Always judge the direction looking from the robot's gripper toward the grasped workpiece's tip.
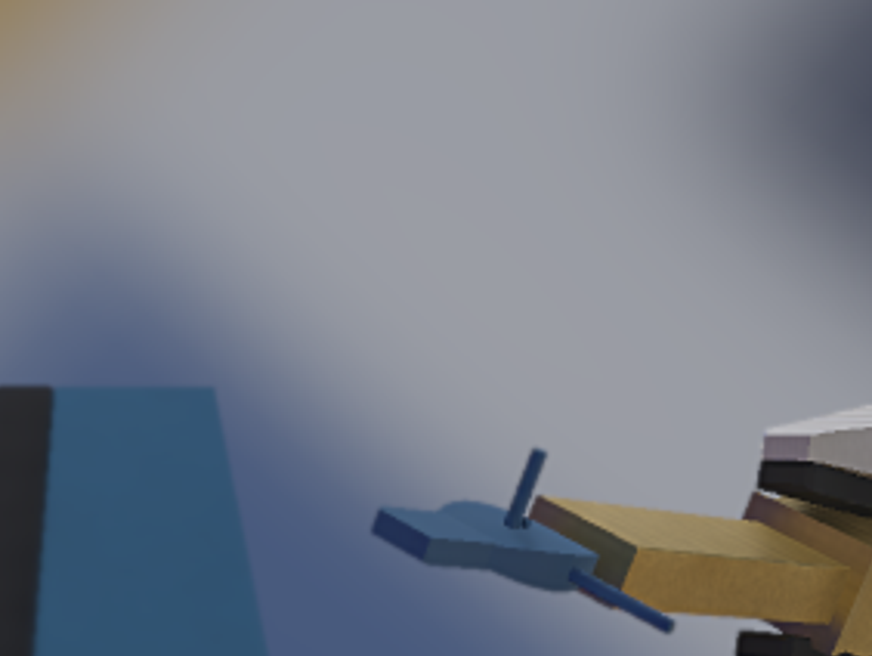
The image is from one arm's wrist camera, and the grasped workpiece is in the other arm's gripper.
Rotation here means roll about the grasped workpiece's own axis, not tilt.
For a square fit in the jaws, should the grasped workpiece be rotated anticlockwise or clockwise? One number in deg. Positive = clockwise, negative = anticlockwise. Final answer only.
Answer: 20
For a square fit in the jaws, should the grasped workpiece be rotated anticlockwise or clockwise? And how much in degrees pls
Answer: 20° clockwise
